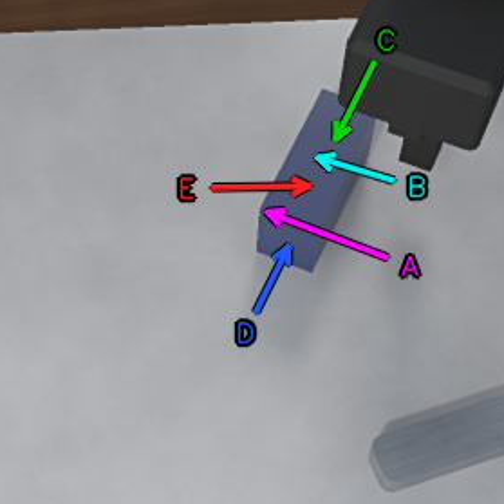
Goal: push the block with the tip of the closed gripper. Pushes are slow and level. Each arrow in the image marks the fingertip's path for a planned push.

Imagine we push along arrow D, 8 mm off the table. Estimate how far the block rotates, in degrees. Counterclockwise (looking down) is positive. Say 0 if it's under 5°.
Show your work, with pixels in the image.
The push goes from (256, 311) to (288, 247).
In the image, it goes mostly up.
The center of mass is at (317, 179). Projected to the push's height, it's at (315, 191).
The push's line passes through the center of mass.
Pushing up, through the center of mass, slides it with almost no turn.
Answer: 0
